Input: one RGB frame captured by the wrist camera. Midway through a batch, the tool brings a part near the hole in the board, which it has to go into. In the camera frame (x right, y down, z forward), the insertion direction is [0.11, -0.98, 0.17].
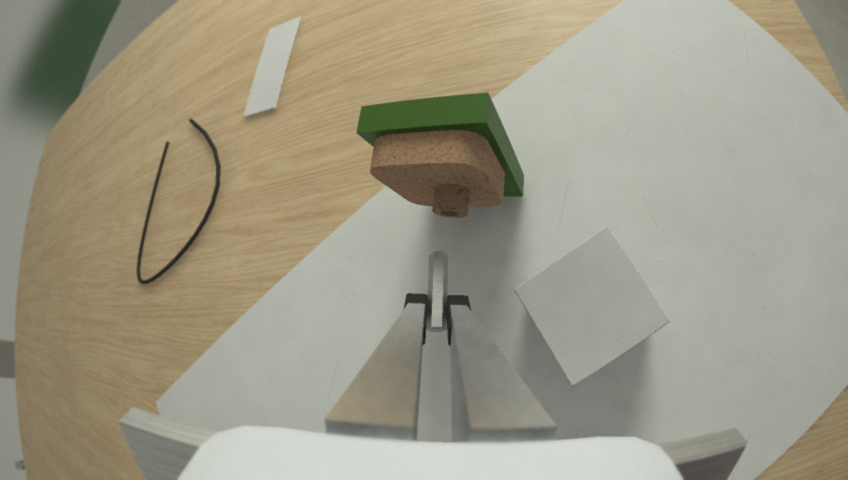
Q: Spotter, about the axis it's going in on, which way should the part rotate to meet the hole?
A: Counterclockwise

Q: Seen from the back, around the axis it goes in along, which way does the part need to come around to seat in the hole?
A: Counterclockwise

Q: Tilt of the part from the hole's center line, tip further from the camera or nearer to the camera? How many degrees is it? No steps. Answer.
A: 17° further

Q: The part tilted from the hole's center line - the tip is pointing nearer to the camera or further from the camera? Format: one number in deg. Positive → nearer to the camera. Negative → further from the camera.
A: -17

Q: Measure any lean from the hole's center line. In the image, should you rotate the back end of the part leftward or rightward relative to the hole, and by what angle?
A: Leftward, 4°

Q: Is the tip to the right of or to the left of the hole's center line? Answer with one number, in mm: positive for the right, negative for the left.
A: -2.6

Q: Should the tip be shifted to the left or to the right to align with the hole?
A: Right

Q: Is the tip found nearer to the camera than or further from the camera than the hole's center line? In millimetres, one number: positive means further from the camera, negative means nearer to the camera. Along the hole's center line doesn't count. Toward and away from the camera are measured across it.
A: 2.7

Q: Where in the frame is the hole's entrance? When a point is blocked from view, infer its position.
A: (449, 213)

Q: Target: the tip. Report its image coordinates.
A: (438, 254)

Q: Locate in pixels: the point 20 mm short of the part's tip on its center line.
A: (437, 303)

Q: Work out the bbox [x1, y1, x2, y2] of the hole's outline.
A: [440, 211, 459, 216]

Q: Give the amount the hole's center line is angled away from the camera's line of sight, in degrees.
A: 76

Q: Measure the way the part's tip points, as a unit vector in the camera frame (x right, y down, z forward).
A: [0.04, -0.89, 0.45]

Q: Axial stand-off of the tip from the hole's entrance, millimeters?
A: 16.2 mm

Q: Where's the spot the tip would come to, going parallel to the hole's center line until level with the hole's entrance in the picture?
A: (443, 214)

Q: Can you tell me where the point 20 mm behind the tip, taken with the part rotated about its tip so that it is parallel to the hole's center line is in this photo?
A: (433, 305)
